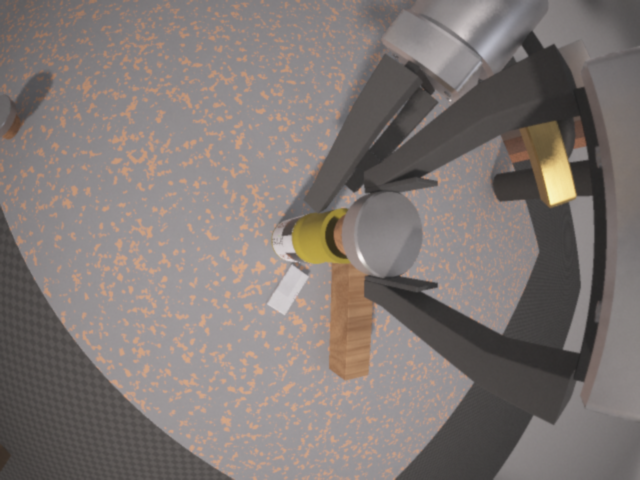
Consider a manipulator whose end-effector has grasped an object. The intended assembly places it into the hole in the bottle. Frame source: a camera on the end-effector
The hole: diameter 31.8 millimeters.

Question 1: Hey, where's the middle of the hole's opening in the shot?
[345, 235]

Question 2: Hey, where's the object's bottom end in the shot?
[353, 234]

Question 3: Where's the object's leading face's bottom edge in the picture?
[355, 256]

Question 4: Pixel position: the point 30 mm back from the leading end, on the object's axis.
[383, 234]

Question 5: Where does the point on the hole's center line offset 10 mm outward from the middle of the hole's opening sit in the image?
[353, 235]

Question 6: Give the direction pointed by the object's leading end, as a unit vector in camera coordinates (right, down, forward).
[-0.41, 0.00, 0.91]

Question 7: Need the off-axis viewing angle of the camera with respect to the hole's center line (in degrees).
31°

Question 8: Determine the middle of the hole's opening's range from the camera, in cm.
18.8 cm

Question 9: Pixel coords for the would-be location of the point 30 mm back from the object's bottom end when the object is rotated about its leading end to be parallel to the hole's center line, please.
[385, 231]

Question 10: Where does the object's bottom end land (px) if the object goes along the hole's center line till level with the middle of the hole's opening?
[338, 235]

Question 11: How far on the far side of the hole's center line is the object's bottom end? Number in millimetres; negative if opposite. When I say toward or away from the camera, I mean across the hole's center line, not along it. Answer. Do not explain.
-6

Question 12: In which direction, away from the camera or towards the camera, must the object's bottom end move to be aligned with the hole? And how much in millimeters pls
Away, 6 mm
